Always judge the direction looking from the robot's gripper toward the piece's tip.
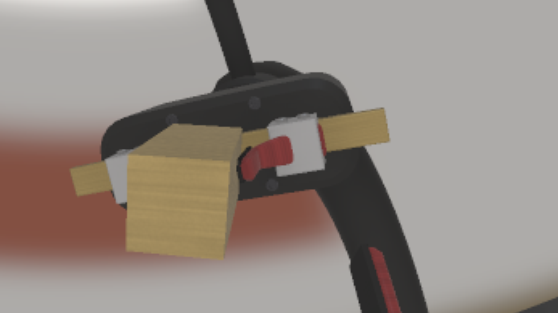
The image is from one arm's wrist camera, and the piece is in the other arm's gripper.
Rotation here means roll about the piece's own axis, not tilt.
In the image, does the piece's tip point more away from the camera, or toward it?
toward
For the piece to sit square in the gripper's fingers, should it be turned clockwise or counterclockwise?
clockwise
